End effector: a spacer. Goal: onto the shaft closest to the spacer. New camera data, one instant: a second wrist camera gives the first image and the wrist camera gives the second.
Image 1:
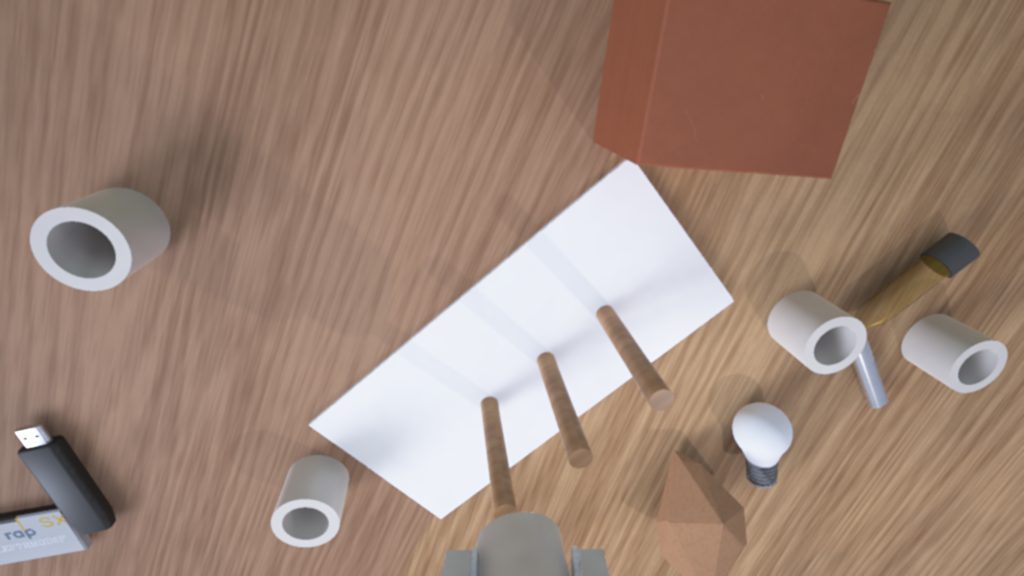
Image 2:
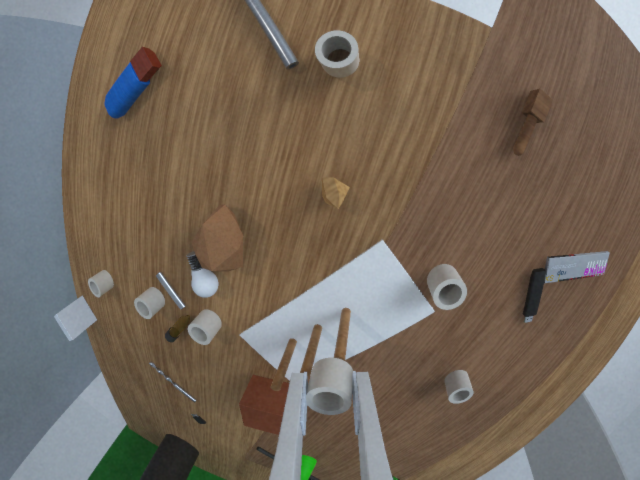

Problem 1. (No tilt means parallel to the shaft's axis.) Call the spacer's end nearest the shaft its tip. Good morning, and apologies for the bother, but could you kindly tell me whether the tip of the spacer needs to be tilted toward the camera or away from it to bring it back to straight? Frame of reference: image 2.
Toward
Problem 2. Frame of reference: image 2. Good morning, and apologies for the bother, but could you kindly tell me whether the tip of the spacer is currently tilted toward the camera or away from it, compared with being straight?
Away
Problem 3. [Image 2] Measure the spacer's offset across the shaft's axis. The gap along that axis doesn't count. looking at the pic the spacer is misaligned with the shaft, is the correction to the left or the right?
to the right
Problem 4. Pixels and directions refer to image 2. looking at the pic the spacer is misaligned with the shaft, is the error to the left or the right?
to the left
